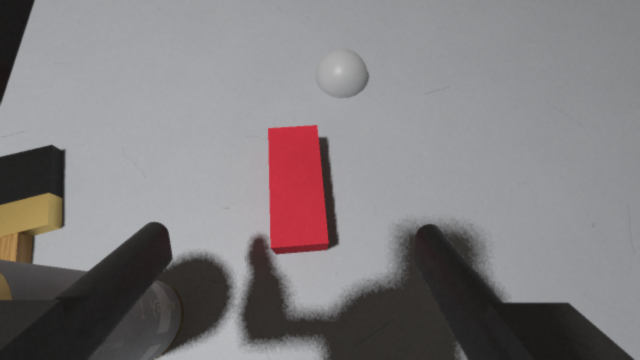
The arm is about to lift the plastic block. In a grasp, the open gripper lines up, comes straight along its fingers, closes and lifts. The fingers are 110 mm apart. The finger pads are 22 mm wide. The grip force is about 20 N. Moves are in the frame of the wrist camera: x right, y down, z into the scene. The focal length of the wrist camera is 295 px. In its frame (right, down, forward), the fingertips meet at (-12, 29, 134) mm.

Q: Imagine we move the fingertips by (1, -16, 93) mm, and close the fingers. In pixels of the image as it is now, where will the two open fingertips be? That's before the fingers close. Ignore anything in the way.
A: (233, 196) and (376, 198)

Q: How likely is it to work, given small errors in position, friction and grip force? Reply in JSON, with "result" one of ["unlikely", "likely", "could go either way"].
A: {"result": "likely"}

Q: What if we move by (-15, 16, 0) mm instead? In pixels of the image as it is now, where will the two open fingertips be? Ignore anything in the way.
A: (138, 279) and (380, 280)

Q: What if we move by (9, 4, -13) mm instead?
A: (177, 260) and (444, 262)

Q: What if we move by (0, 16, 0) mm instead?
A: (171, 277) and (413, 279)

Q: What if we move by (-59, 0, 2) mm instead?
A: (44, 242) and (285, 244)

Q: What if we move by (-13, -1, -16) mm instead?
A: (118, 249) and (393, 251)

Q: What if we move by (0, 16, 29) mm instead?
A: (198, 261) and (398, 263)

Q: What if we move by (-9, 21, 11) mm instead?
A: (165, 282) and (389, 283)

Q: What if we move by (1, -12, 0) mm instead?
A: (175, 216) and (417, 218)
